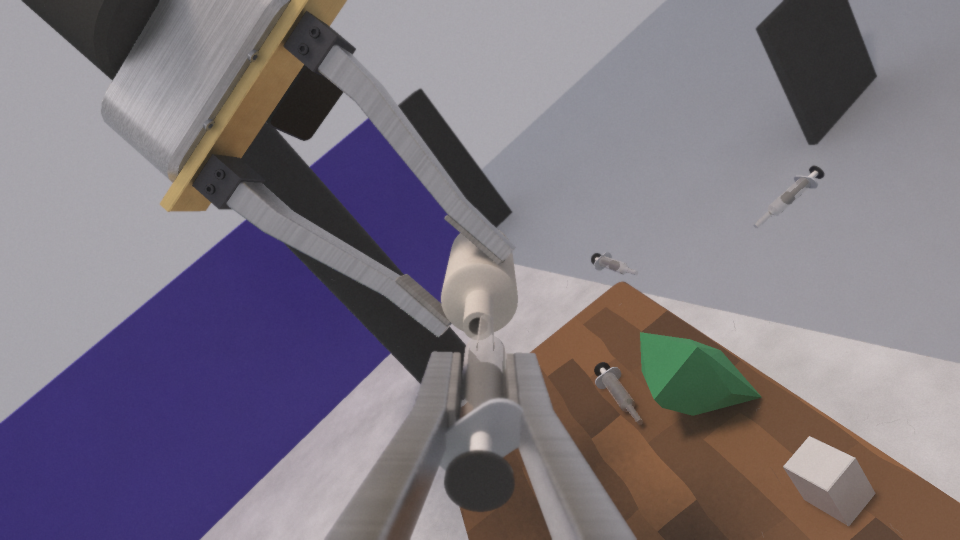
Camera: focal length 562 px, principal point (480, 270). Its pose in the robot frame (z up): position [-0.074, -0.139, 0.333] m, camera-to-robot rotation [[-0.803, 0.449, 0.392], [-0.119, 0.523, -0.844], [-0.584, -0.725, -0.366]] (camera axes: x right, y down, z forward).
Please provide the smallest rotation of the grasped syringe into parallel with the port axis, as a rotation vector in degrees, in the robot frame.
[0, 0, 1]
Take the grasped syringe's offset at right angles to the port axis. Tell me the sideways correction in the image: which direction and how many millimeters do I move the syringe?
Left, 2.9 mm
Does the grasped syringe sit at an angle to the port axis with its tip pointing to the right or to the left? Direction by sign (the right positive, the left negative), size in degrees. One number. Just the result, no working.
1
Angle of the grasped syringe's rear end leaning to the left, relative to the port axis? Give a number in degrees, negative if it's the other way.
1
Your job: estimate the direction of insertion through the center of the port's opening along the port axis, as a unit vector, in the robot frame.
[0.21, -0.97, -0.12]
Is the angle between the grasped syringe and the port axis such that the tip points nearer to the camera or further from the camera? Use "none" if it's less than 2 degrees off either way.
none
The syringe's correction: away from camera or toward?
Away from the camera.
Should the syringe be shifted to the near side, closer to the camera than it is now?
No
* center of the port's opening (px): (478, 326)
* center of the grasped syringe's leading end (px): (486, 319)
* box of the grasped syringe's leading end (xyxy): [479, 313, 493, 325]
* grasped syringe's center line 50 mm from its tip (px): (483, 397)
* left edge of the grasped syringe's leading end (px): (479, 319)
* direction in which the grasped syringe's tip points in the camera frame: [0.03, -0.34, 0.94]
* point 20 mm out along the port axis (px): (476, 352)
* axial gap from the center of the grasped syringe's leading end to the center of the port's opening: 1.0 mm
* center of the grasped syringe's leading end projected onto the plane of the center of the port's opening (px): (486, 318)
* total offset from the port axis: 4.2 mm
